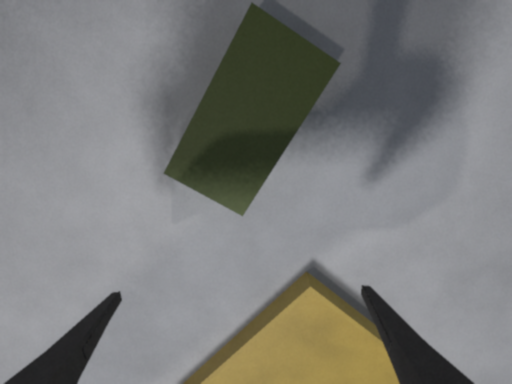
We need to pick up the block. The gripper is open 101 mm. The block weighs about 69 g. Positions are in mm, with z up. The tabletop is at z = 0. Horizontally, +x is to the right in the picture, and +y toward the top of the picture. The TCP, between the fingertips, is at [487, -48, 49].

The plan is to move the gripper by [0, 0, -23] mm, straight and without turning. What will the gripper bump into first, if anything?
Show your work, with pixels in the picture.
Path of the gripper's tip: [240, 292] to [242, 262]
Height above the table: 49 mm to 26 mm
Nothing is in the way.
Answer: Nothing

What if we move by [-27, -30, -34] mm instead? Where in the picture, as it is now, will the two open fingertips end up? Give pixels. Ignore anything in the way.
[106, 299] and [287, 294]

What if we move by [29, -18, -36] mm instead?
[205, 278] and [389, 273]
